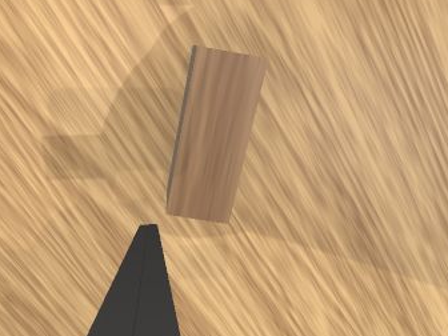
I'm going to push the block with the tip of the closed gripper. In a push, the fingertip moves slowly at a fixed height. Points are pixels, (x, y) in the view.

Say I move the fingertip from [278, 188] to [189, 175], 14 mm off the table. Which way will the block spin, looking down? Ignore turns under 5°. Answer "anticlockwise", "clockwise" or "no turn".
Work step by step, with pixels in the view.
In the view, it goes mostly left.
The center of mass is at [210, 132].
The push's line passes below the center of mass.
Pushing left, below the center of mass, turns it clockwise.
Answer: clockwise
